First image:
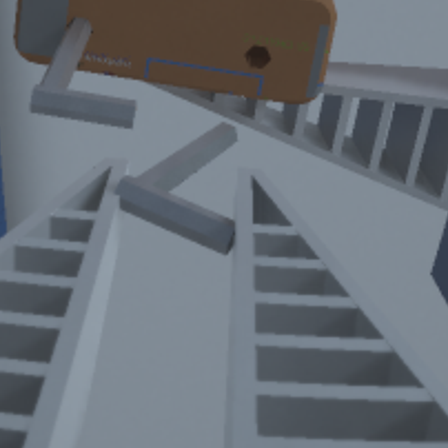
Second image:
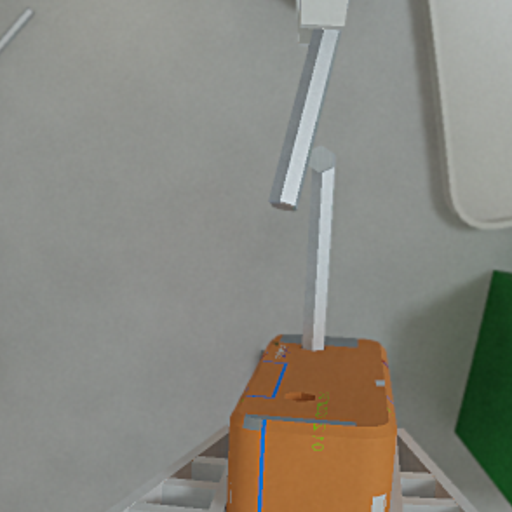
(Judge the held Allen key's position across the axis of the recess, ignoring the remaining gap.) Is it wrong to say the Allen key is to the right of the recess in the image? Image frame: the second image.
Yes

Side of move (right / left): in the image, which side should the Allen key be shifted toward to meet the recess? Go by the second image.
Right

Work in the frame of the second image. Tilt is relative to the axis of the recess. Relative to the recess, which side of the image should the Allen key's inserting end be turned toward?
Right

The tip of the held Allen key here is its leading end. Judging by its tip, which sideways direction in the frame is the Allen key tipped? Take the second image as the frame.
Left

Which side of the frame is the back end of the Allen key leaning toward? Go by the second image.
Right

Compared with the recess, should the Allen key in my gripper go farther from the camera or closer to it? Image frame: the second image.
It should go closer to the camera.

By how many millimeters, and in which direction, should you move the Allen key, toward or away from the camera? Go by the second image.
5 mm toward the camera

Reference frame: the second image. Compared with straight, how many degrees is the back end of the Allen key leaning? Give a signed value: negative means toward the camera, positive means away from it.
+17°

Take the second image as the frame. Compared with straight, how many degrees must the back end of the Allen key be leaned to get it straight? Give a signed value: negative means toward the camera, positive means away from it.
-17°
